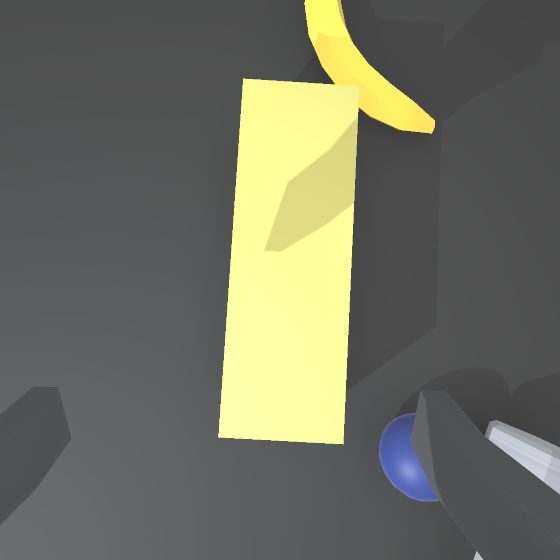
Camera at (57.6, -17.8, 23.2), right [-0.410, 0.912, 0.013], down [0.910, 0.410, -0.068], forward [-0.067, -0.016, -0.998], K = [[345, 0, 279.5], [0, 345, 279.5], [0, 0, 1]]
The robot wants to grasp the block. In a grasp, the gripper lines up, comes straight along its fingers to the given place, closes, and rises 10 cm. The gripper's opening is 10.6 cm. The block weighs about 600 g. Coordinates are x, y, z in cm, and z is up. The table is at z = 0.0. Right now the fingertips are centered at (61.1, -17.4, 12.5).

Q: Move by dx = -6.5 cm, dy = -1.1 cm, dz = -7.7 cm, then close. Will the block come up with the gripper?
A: Yes
